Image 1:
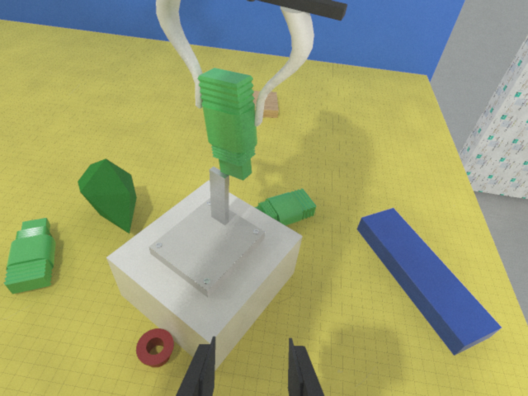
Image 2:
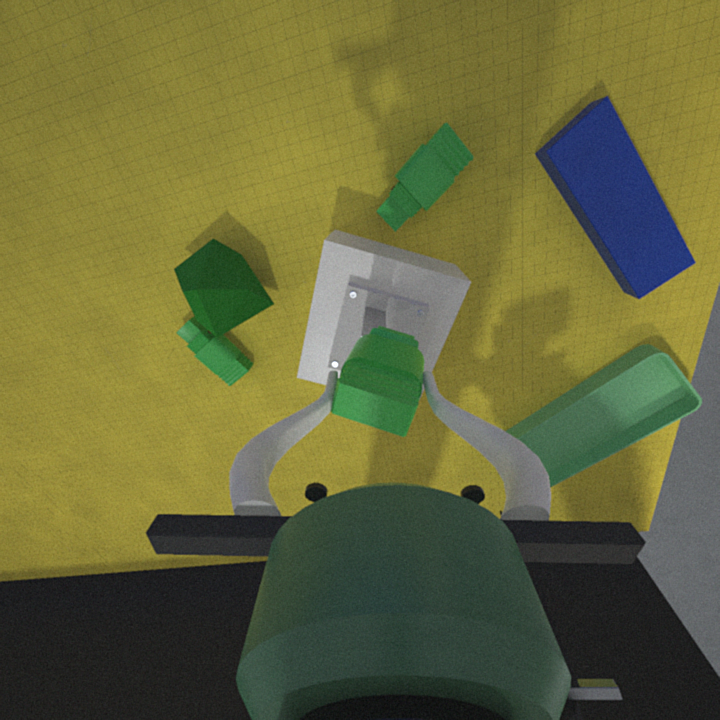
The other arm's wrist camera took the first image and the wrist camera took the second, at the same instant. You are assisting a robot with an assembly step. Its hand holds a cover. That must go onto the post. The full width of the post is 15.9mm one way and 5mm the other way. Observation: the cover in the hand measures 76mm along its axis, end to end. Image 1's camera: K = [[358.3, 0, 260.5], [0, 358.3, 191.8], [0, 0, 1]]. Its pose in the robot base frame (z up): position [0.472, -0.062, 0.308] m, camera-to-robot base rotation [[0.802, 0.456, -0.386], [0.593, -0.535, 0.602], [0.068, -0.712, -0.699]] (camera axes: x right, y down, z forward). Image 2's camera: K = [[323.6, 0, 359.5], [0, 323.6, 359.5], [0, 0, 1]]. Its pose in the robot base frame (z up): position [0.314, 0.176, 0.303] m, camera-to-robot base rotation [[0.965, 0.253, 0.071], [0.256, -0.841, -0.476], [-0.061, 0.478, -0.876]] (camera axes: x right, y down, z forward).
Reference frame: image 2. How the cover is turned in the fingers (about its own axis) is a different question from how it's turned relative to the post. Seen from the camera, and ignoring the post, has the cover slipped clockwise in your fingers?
Yes

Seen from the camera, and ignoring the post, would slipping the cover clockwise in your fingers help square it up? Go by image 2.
No

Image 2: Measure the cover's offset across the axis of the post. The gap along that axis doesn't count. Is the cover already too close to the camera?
Yes

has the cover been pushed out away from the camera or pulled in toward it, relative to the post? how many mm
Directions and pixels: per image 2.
pulled in toward the camera, 3 mm

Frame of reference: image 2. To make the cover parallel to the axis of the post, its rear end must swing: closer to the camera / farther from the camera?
farther

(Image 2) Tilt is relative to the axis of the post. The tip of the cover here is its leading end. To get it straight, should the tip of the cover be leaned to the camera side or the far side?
Lean it 3° to the camera side.

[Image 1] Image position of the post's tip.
x=219, y=172

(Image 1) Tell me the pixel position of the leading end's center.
x=236, y=172

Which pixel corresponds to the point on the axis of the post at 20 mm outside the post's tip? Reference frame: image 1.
x=218, y=151

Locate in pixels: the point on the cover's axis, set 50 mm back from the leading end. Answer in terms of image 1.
x=229, y=112

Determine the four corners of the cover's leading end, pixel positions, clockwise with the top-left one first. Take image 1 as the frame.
x=219, y=172, x=229, y=164, x=252, y=173, x=243, y=181

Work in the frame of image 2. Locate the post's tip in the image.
x=373, y=343

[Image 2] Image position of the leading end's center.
x=394, y=339

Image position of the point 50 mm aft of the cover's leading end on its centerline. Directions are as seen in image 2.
x=381, y=379

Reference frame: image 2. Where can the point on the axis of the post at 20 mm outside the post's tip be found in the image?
x=372, y=358

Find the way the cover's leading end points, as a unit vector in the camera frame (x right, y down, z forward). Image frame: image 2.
[0.21, -0.43, 0.88]

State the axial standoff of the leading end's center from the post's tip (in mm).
2 mm

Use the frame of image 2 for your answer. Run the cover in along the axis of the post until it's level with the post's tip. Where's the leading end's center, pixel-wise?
x=393, y=338

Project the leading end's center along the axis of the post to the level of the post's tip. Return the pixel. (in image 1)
x=236, y=174
